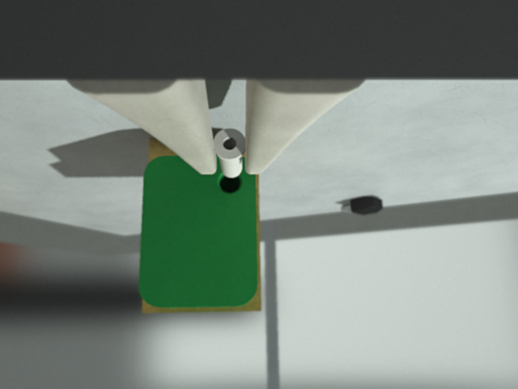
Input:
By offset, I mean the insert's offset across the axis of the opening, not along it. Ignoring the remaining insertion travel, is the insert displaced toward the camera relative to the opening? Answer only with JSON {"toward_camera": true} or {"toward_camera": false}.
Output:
{"toward_camera": false}
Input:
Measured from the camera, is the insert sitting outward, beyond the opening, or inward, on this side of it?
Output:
Outward
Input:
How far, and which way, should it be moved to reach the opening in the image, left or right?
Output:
1.2 mm left
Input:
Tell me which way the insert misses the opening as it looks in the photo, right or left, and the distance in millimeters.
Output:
Right, 1.2 millimeters
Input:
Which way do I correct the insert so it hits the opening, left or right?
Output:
left
